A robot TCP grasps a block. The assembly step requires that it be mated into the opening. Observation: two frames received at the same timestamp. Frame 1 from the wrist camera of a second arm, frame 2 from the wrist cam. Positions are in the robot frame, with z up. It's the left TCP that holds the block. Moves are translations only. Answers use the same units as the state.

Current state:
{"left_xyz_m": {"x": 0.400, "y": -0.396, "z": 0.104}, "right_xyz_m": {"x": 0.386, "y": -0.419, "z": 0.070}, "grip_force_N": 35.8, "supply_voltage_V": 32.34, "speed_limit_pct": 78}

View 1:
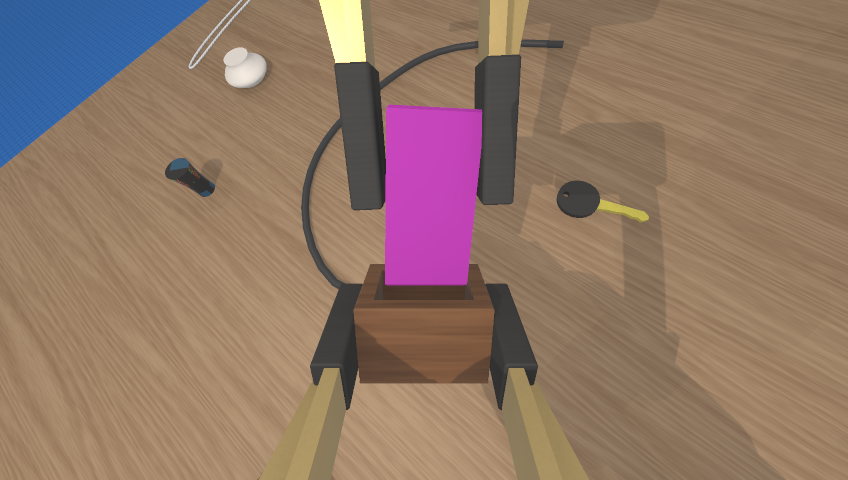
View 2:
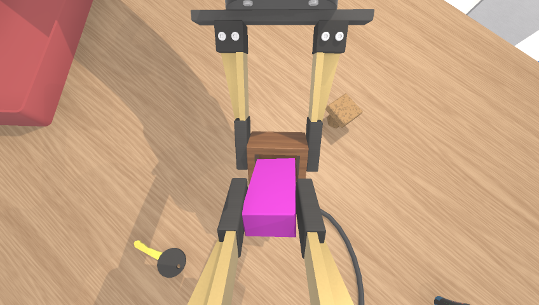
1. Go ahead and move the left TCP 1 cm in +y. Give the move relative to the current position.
{"x": 0.000, "y": 0.010, "z": 0.000}
